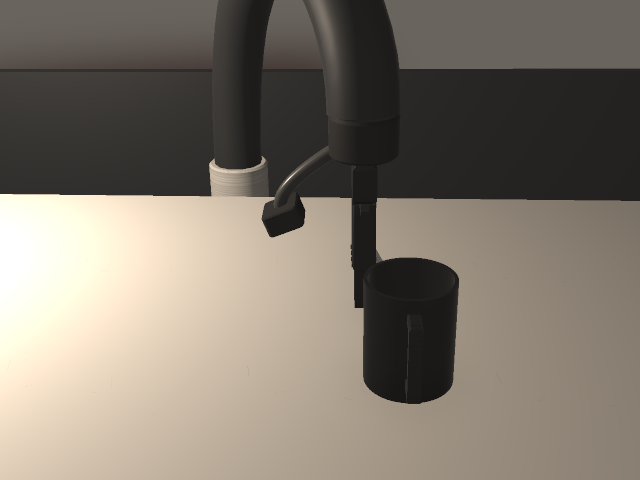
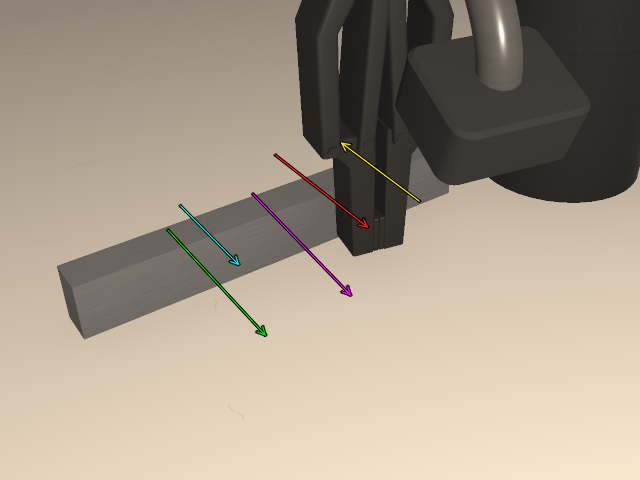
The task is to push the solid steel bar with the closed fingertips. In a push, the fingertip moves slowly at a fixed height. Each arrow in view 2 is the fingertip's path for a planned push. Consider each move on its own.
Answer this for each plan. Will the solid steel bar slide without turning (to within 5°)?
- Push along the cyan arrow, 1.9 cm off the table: No
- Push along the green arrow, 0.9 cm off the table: No
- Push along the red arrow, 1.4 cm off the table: No
